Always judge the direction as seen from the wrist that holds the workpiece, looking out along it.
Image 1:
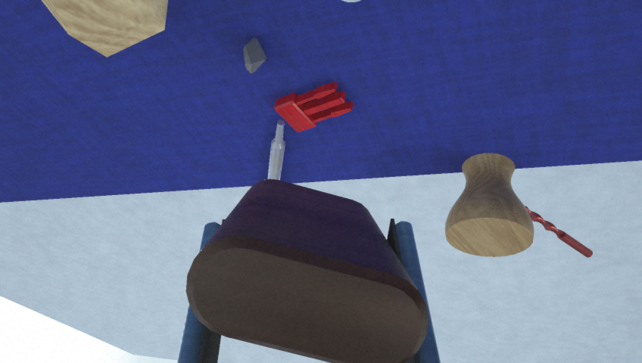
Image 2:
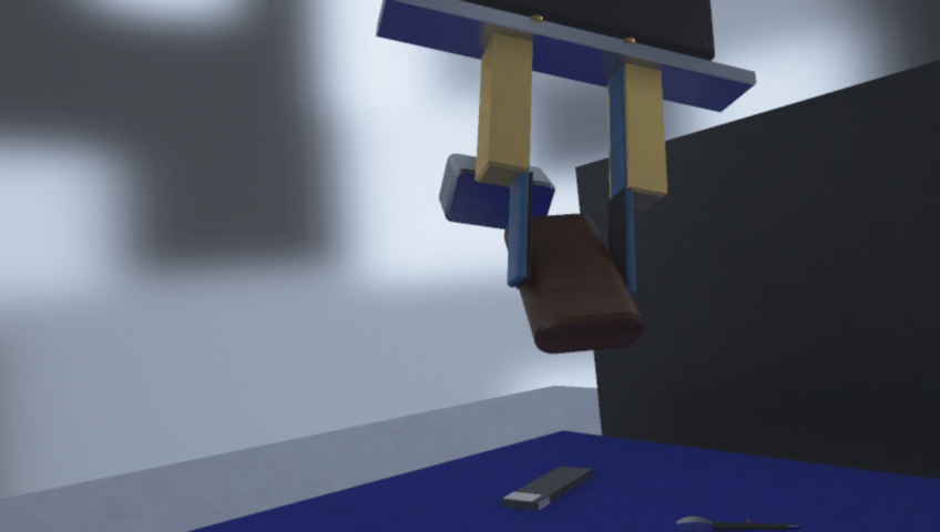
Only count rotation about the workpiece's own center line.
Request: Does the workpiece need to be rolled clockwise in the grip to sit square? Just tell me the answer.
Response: No
